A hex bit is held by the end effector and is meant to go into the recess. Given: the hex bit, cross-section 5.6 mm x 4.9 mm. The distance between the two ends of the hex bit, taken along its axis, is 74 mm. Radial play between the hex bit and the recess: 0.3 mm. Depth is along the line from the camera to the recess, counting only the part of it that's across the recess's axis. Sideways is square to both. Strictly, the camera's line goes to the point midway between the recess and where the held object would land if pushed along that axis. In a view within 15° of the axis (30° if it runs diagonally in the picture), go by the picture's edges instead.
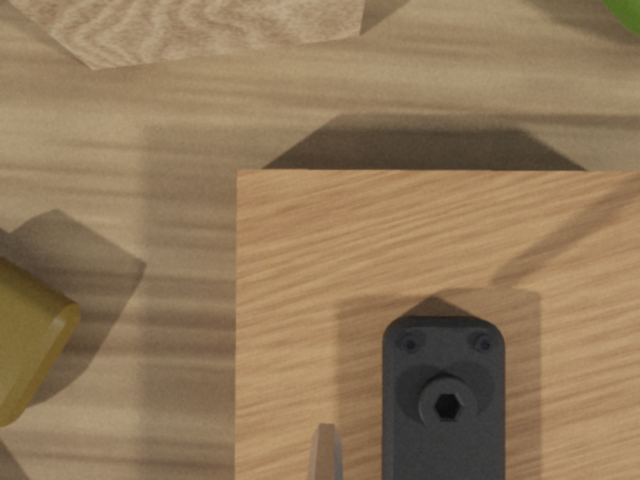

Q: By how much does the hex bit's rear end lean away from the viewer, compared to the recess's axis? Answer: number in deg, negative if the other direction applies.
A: -2
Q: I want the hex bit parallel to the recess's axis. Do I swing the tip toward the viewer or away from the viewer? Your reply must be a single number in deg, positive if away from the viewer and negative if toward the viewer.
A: -2
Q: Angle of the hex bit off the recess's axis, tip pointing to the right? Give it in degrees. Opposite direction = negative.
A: 0
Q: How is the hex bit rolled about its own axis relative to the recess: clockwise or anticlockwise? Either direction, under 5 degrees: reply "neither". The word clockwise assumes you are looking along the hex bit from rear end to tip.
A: neither
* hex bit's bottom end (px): [326, 435]
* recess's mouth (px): [448, 406]
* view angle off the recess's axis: 18 degrees
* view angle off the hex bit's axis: 15 degrees
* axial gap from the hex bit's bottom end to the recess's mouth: 17.2 mm
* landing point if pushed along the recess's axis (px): [325, 412]
